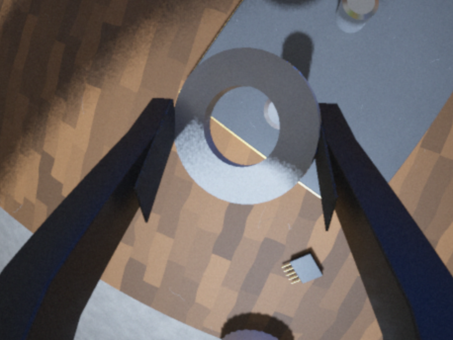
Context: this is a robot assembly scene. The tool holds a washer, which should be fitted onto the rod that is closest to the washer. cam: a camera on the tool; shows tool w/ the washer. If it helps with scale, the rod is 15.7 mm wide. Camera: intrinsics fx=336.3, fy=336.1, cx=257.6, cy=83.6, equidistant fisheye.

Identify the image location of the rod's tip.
(282, 111)

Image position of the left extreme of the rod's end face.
(268, 111)

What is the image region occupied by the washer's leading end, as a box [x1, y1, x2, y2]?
[180, 50, 321, 200]

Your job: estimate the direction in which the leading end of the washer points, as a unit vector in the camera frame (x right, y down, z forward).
[0.33, 0.08, 0.94]

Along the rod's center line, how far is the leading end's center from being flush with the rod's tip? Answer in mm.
Unclear from nearly end-on: probably 42 to 56 mm. A look from the side would help.

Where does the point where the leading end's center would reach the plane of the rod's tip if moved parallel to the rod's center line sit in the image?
(267, 111)

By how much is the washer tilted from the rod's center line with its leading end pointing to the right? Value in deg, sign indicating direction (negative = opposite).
10

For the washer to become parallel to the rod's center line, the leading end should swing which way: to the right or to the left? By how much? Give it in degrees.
10° left

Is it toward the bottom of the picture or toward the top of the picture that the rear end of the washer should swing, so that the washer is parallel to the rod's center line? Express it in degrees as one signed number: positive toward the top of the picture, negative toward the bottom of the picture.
-5
